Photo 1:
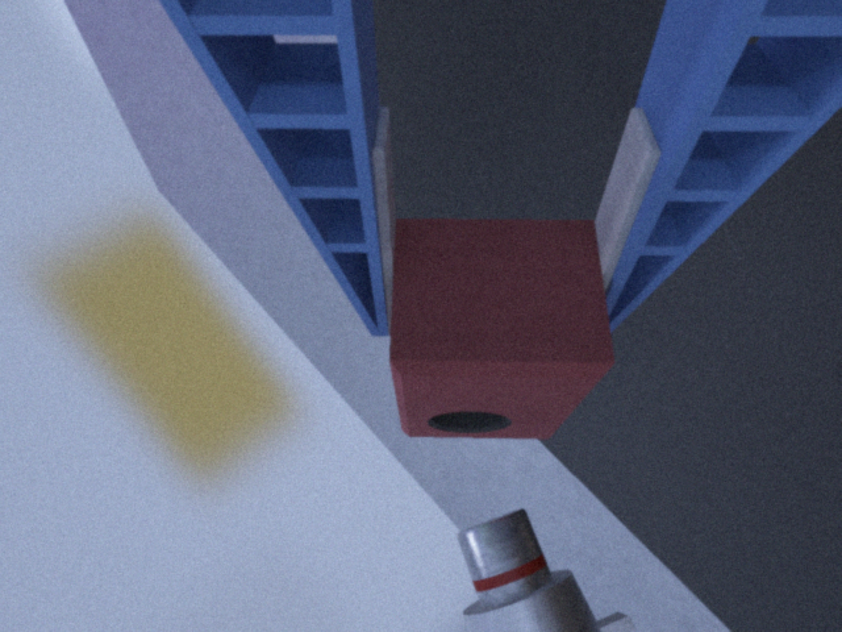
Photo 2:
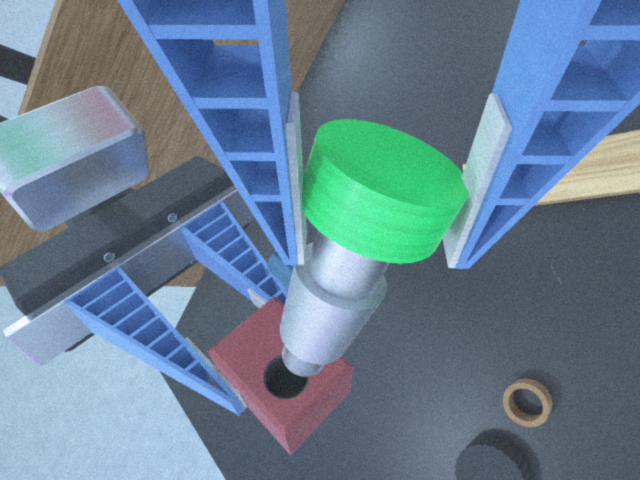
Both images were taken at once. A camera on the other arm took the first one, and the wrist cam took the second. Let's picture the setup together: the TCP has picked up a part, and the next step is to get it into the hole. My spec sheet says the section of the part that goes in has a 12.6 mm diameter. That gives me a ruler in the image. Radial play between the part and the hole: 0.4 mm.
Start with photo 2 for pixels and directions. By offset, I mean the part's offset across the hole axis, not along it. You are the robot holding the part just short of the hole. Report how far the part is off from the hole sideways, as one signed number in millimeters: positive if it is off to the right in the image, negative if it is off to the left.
+5.7 mm

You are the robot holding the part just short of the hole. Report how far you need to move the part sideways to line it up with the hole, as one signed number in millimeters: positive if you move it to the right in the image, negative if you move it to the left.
-5.7 mm

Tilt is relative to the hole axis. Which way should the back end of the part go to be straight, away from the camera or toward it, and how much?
Toward the camera, 8.6 degrees.

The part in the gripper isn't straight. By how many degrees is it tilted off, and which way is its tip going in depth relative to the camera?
8.6°, tip toward the camera

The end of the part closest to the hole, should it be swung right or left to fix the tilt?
It should be swung right.

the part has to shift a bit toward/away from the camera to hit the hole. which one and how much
away, 1.9 mm
